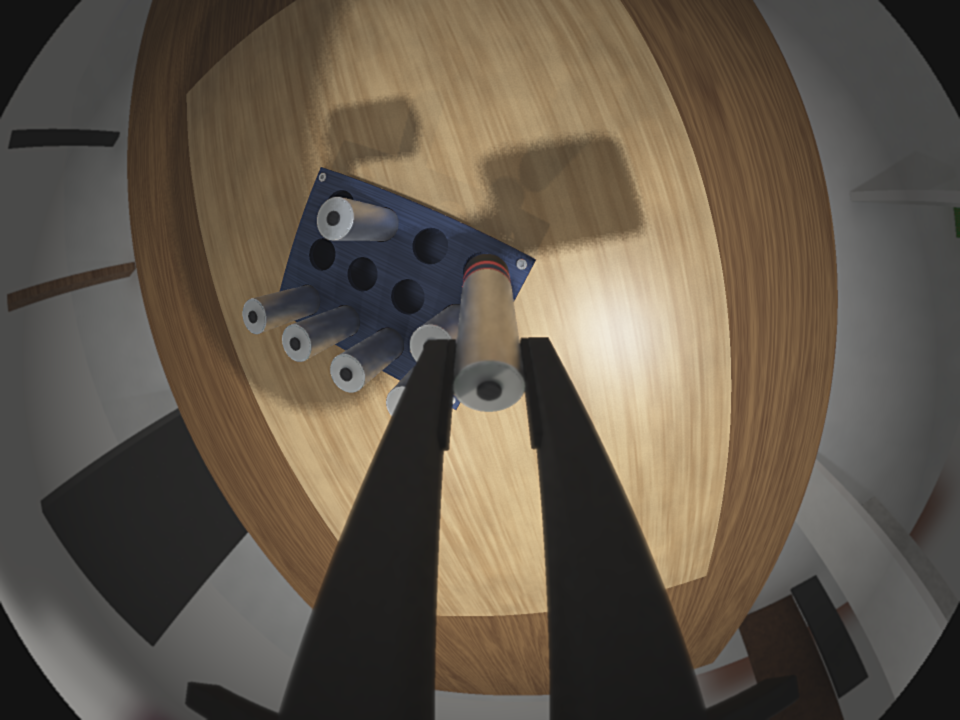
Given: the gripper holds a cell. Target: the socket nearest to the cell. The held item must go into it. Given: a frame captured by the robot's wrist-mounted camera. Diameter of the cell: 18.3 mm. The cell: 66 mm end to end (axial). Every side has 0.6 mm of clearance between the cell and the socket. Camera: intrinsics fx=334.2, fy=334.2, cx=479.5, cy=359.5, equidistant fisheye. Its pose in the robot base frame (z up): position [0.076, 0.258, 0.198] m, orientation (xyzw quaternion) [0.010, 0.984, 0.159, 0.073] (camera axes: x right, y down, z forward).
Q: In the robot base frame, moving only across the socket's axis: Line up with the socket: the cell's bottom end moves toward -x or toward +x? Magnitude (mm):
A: 7 mm +x
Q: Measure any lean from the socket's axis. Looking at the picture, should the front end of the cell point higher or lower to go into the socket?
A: lower
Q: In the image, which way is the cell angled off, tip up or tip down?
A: Tip up
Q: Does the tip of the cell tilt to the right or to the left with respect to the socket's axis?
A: left
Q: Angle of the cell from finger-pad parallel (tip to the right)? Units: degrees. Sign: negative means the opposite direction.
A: 0.0
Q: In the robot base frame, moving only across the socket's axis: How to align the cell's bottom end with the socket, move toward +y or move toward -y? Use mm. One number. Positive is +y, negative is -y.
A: 0
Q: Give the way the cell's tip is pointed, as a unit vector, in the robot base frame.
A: [0.11, -0.38, -0.92]
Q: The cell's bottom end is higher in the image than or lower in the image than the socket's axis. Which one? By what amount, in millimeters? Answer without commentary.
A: 1 mm higher
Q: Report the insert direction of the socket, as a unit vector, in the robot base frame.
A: [0.00, 0.00, -1.00]
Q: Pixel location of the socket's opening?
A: [481, 271]
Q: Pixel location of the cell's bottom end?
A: [486, 274]
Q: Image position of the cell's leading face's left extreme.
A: [464, 275]
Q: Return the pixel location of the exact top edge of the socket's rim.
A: [481, 252]
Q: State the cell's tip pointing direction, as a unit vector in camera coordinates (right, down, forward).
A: [0.01, -0.65, 0.76]
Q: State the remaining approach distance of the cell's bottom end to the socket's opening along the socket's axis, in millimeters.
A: Hard to tell from nearly end-on: about 19 to 37 mm. A side view would settle it.
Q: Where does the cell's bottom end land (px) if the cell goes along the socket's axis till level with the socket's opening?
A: [494, 269]
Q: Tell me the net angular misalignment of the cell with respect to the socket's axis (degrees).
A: 23.2
